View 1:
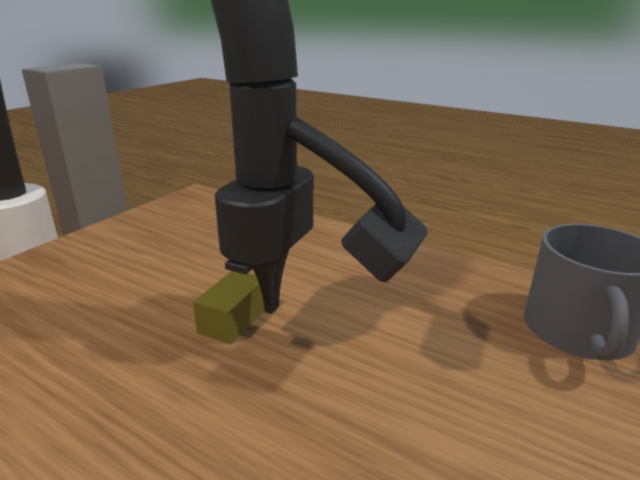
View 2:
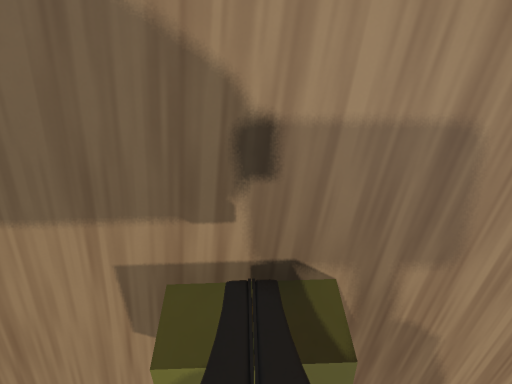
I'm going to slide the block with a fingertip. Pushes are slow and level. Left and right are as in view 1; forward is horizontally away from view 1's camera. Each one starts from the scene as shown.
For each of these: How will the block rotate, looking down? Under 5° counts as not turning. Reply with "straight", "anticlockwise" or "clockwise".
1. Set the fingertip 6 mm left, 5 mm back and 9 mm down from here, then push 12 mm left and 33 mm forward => anticlockwise
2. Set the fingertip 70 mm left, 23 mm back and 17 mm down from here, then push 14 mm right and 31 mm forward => clockwise
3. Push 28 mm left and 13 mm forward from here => straight
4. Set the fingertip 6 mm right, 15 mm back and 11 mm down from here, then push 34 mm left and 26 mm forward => straight
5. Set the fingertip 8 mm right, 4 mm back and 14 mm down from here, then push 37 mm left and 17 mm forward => straight
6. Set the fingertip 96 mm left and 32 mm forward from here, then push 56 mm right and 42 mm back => anticlockwise
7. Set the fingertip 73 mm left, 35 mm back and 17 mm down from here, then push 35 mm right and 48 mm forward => straight
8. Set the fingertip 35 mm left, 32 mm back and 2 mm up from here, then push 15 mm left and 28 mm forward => clockwise
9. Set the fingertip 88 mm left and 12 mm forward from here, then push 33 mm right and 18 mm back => anticlockwise
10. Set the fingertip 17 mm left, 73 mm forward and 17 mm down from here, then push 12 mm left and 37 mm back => straight
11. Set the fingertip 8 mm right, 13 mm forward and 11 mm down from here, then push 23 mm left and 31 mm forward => anticlockwise
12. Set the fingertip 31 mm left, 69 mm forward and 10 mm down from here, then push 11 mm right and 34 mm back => clockwise
